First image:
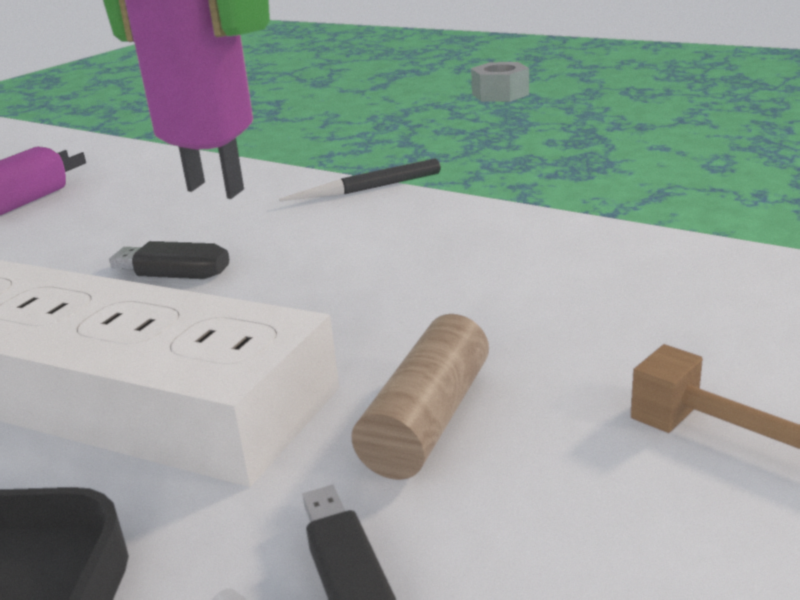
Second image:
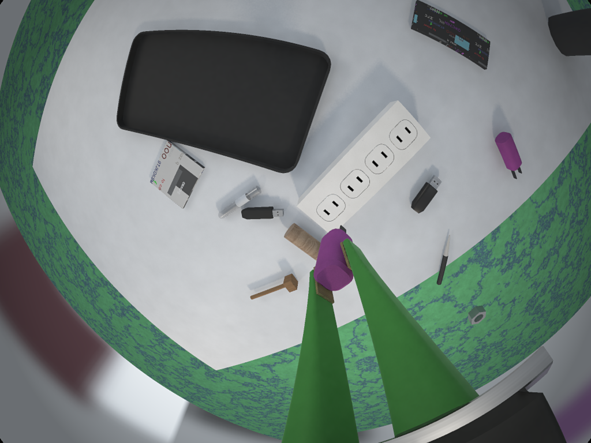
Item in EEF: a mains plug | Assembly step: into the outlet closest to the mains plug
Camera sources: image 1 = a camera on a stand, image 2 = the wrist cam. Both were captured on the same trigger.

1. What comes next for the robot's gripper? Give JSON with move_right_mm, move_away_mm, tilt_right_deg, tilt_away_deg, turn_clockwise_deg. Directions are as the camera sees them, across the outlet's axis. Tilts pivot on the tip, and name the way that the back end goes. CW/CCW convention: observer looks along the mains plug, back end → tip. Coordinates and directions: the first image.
{"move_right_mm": -5.5, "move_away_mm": -4.6, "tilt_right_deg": 0, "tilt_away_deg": 6, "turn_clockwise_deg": 0}
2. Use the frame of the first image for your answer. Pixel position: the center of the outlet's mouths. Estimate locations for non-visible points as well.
(223, 339)
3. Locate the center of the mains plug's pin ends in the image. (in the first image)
(216, 191)
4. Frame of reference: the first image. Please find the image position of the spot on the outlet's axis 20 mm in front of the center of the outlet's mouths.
(211, 276)
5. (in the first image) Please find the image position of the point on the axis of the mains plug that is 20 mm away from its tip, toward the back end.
(203, 121)
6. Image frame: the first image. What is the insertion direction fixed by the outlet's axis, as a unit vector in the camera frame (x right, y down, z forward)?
[0.07, 0.88, 0.47]
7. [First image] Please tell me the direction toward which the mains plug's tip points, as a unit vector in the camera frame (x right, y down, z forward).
[0.04, 0.83, 0.55]
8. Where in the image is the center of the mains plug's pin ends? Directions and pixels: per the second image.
(337, 232)
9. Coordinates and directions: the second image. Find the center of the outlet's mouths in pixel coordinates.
(331, 208)
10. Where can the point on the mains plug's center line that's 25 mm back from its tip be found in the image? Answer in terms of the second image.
(336, 246)
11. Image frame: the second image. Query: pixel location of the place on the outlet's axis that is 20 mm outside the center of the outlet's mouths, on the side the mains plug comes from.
(331, 215)
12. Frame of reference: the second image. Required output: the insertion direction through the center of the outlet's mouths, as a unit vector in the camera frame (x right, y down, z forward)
[0.10, -0.42, 0.90]
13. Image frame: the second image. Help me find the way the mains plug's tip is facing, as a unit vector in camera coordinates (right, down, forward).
[0.21, -0.41, 0.89]
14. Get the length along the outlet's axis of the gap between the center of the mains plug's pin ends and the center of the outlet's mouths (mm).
42 mm
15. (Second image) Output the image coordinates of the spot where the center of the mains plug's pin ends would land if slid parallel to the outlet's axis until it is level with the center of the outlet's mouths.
(335, 213)
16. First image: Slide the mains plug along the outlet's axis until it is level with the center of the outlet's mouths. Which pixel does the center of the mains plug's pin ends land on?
(241, 328)
